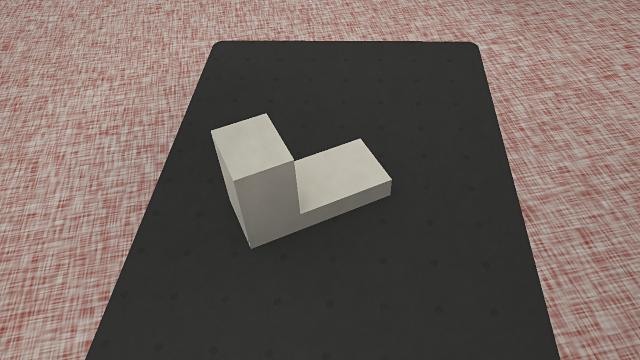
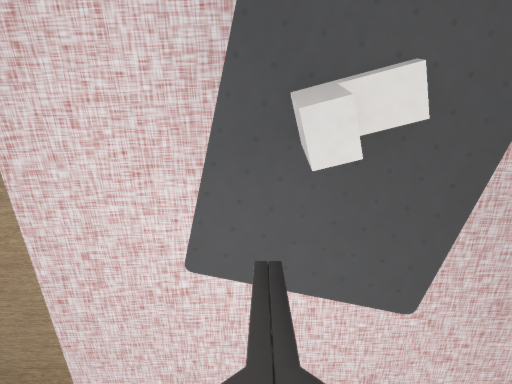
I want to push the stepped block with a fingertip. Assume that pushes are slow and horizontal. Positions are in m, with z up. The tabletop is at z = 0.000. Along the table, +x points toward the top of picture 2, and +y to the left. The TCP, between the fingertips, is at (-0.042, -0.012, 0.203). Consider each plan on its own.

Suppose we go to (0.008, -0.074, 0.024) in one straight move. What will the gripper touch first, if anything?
The stepped block

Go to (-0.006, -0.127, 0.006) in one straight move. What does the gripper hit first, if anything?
The stepped block

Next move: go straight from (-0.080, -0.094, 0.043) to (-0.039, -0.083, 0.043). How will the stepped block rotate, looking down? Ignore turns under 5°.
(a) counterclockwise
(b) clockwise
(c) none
c
